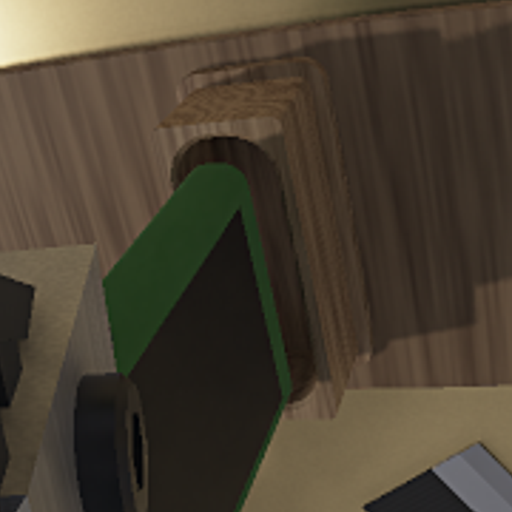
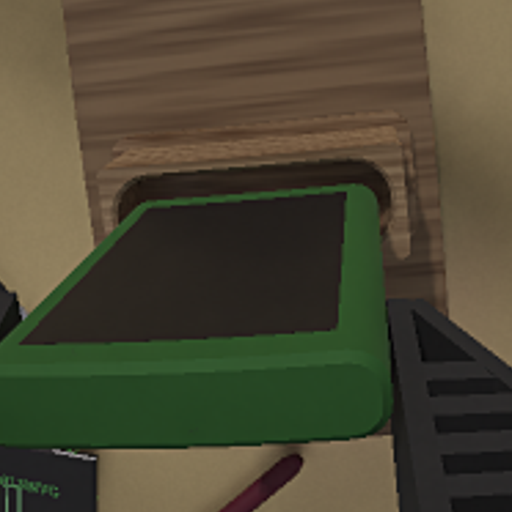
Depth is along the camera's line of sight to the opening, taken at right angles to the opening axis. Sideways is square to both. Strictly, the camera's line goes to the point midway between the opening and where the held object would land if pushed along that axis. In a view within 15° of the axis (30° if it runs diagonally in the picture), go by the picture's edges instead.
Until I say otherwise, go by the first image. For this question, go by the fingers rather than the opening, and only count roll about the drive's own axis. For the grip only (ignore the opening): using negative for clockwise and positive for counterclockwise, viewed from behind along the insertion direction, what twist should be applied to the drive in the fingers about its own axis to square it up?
-6.1°
